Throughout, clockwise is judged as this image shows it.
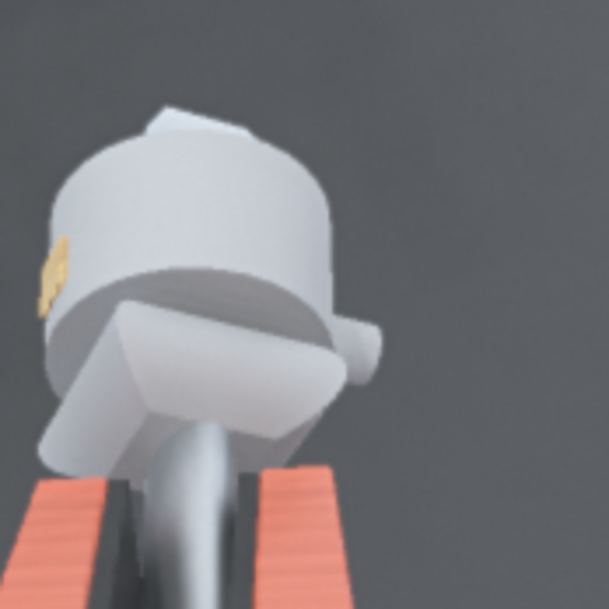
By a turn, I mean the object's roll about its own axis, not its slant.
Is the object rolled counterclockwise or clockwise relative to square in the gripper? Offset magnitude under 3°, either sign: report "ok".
Clockwise
